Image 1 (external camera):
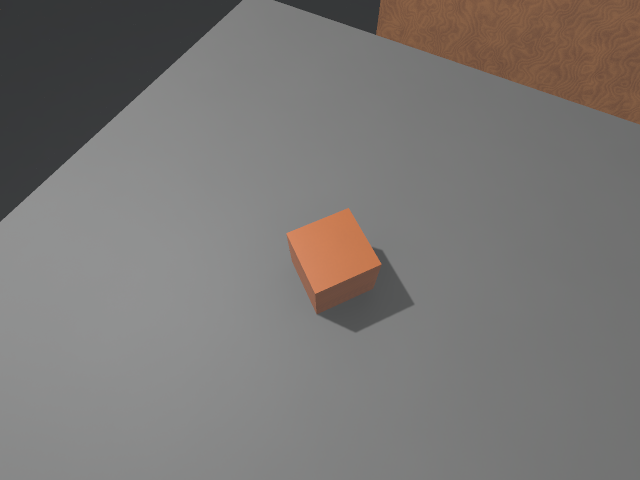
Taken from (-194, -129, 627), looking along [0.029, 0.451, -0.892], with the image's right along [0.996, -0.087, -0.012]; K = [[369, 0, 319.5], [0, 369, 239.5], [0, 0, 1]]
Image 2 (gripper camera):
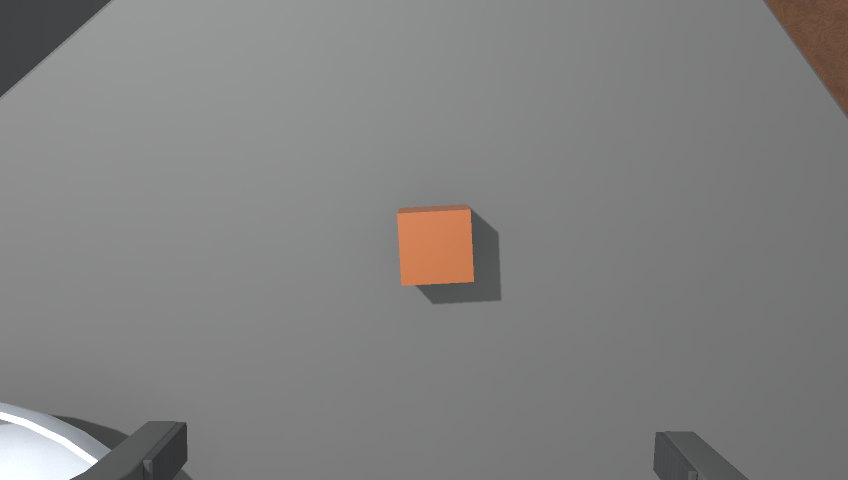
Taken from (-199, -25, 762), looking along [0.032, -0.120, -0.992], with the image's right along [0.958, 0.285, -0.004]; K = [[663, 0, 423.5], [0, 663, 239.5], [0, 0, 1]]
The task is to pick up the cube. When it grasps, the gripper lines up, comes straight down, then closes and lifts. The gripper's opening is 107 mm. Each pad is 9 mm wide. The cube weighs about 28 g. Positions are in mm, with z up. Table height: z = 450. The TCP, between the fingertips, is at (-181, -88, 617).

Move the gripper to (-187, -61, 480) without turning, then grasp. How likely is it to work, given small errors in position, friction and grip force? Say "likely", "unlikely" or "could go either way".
could go either way

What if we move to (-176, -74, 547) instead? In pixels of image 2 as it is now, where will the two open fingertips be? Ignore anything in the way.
(288, 317) and (609, 323)

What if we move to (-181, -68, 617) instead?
(209, 360) and (682, 370)

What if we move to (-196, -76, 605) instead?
(160, 358) and (597, 367)

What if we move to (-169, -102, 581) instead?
(263, 444) and (635, 452)
